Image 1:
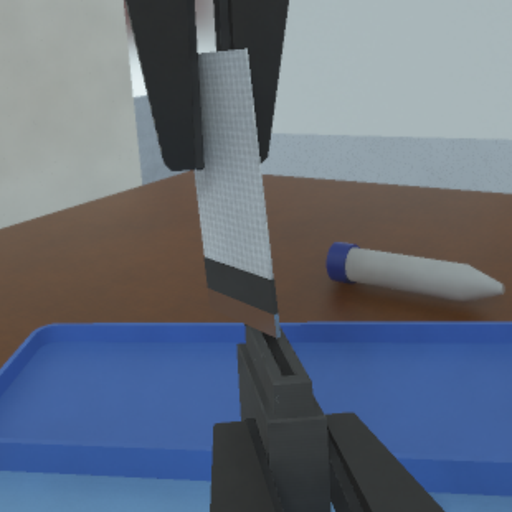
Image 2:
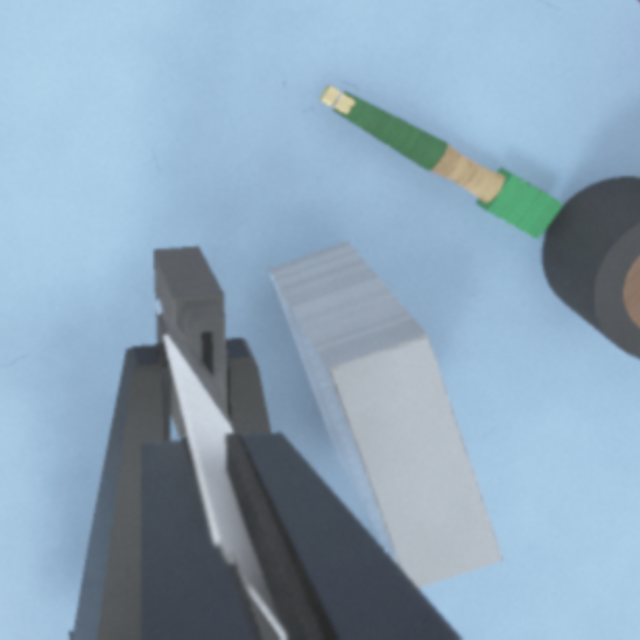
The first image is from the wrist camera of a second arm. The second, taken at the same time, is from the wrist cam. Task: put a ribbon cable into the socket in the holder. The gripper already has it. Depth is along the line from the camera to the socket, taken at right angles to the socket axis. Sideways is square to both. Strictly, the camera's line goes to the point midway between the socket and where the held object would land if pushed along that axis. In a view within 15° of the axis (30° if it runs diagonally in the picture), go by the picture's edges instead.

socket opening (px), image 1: [274, 346]
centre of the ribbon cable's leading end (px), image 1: [243, 321]
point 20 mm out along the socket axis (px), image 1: [268, 228]
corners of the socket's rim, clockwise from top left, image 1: [257, 323], [267, 322], [295, 374], [283, 375]
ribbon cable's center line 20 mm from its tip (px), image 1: [230, 212]
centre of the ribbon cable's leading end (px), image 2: [186, 344]
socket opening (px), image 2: [209, 385]
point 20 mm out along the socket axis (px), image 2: [244, 472]
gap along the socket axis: 1.0 mm
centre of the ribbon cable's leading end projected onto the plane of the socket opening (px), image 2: [185, 340]
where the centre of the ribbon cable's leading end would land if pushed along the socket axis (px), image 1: [243, 326]
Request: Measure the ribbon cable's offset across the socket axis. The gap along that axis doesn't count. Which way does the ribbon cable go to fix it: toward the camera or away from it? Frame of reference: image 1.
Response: Toward the camera, 7.7 mm.
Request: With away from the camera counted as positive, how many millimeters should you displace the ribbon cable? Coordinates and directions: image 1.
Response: -7.7 mm
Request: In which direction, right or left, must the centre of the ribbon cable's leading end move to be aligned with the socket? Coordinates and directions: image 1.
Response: right
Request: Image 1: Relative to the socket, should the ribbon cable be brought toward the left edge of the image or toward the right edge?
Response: It should be brought toward the right edge.
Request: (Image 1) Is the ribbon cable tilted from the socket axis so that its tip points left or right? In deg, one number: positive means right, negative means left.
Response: 3
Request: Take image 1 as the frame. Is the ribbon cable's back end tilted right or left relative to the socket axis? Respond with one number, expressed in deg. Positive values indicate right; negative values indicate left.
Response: -3
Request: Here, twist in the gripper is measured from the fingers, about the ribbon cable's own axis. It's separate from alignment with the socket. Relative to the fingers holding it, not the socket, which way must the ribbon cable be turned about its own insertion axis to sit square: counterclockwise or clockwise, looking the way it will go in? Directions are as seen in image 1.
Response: Clockwise
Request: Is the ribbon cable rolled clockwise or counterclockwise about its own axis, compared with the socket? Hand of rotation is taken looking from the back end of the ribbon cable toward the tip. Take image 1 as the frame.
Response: counterclockwise
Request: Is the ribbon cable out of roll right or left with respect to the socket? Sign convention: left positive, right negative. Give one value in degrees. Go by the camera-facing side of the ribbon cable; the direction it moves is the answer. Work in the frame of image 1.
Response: -30
